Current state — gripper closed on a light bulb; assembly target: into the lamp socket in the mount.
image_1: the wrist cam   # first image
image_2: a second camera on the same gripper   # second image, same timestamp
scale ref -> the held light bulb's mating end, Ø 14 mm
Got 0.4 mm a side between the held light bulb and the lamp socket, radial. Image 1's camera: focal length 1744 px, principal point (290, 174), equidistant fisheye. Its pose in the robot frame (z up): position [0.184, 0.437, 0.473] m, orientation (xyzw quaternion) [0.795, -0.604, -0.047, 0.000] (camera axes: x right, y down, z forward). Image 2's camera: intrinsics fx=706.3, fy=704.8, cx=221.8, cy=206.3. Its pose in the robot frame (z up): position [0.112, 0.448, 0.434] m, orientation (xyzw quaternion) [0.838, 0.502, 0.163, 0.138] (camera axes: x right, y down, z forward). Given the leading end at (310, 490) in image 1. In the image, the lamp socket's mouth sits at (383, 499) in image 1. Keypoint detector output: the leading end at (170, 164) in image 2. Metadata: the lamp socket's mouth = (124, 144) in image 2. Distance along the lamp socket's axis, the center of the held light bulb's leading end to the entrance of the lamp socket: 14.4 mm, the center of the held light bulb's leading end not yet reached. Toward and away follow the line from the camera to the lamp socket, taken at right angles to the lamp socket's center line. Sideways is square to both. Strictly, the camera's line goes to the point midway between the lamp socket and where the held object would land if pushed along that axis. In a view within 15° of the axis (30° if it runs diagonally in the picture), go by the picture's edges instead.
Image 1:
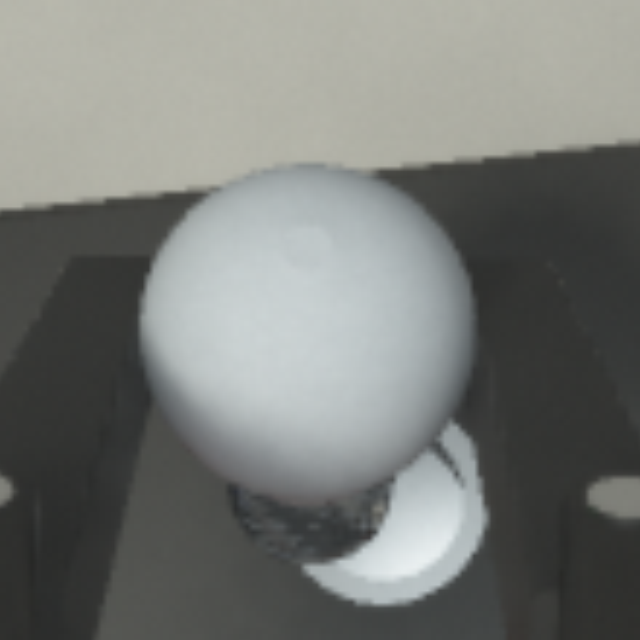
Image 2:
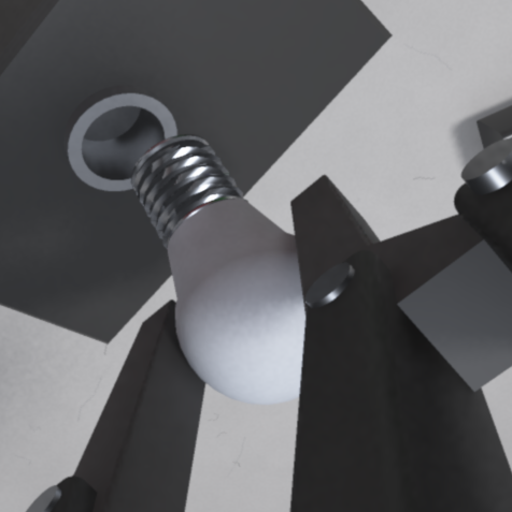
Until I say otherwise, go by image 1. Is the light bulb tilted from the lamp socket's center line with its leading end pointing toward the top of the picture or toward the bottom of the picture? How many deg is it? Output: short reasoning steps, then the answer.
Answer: Leading end at (310, 490)
30 mm back along its center line: (308, 324)
If it were straight, that would be at (266, 442)
The difference has a component of 120.2 px toward the top of the picture
At about 14.57 px/mm, that's 120.2 / 14.57 = 8.2 mm
Its back end leans asin(8.2 / 30) = 16° that way, so its leading end points toward the bottom of the picture
=> 16° down

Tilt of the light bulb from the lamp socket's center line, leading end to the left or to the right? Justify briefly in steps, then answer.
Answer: Leading end at (310, 490)
30 mm back along its center line: (308, 324)
If it were straight, that would be at (266, 442)
The difference has a component of 39.4 px to the right
At about 14.73 px/mm, that's 39.4 / 14.73 = 2.7 mm
Its back end leans asin(2.7 / 30) = 5° that way, so its leading end points to the left
=> left

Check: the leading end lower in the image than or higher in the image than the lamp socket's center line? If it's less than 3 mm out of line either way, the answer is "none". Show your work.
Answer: Leading end at (310, 490), lamp socket at (383, 499)
Gap along the axis ≈ 14.4 mm
Pushed straight in, it lands at (325, 507)
Its miss has a component of 7.0 px toward the bottom of the picture
Scale that way ≈ 10.81 px/mm
Offset = 7.0 / 10.81 = 0.6 mm
=> none

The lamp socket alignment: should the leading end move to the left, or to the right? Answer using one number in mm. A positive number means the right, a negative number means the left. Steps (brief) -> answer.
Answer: Leading end at (310, 490), lamp socket at (383, 499)
Gap along the axis ≈ 14.4 mm
Pushed straight in, it lands at (325, 507)
Its miss has a component of 57.5 px to the left
Scale that way ≈ 10.9 px/mm
Offset = 57.5 / 10.9 = 5.3 mm
=> 5.3
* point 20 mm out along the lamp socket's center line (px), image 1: (369, 474)
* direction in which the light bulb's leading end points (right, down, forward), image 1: [0.01, 0.54, 0.84]
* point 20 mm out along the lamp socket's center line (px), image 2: (160, 210)
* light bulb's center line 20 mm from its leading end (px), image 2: (230, 263)
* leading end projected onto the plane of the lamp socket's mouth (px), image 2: (142, 120)

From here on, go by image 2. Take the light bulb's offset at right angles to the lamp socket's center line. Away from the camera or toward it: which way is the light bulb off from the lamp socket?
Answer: toward

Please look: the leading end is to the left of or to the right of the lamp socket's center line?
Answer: right

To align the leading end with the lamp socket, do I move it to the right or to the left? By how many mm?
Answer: 4.8 mm left
